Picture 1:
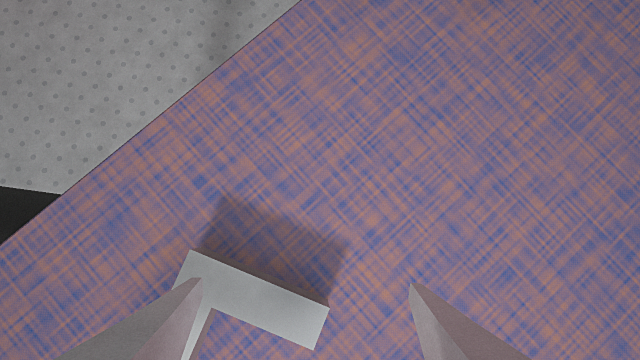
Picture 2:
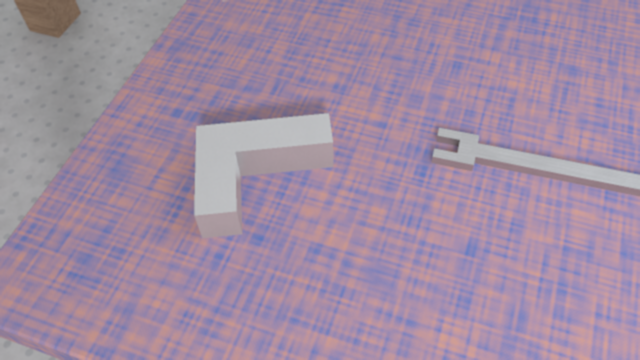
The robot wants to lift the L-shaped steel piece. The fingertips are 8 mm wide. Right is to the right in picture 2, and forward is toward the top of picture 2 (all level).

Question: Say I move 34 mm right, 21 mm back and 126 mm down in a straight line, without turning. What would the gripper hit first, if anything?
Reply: The L-shaped steel piece
